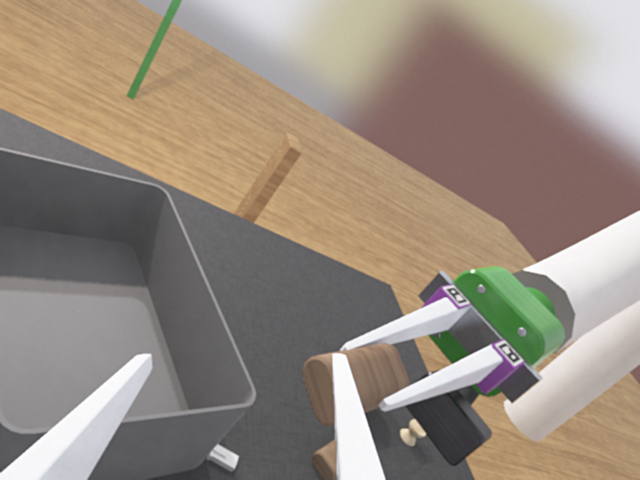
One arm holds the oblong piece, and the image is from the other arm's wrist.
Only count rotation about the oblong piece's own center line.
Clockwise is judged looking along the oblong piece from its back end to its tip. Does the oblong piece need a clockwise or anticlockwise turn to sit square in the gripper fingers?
Clockwise
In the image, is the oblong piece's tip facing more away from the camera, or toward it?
Toward
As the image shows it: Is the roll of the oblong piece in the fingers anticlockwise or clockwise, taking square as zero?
Clockwise
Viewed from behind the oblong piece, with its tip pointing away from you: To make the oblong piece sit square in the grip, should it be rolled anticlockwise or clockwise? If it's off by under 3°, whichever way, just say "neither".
Clockwise
